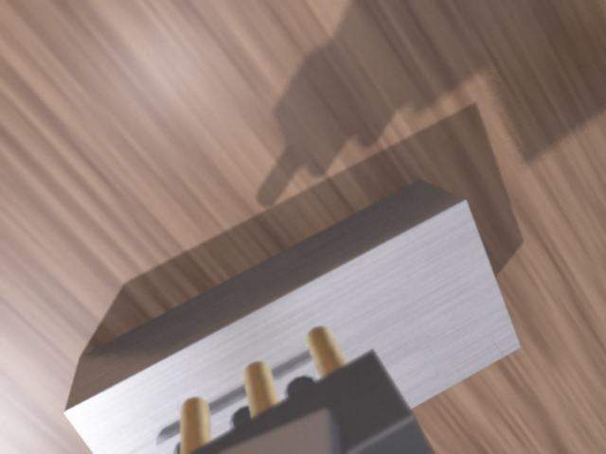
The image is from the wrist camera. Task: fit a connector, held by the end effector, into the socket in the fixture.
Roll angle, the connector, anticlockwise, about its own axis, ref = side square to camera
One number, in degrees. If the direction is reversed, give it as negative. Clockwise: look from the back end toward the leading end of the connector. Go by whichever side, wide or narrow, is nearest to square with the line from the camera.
+17
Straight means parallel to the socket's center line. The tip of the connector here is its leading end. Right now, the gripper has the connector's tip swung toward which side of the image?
Right
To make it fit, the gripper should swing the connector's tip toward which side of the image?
Left
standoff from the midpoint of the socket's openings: 1.2 cm
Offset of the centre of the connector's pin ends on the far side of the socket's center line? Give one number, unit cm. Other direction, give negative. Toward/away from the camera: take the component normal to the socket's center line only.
-1.7
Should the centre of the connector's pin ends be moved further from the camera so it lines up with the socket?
yes
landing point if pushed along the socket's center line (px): [247, 341]
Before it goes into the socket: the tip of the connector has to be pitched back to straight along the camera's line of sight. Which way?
Away from the lens
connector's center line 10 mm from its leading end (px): [265, 408]
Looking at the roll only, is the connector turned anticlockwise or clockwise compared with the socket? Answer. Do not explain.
anticlockwise
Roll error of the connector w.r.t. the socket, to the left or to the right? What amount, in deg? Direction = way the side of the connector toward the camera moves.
left, 3°
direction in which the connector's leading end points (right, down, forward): [-0.20, -0.30, 0.94]
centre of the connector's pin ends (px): [257, 373]
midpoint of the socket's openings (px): [248, 422]
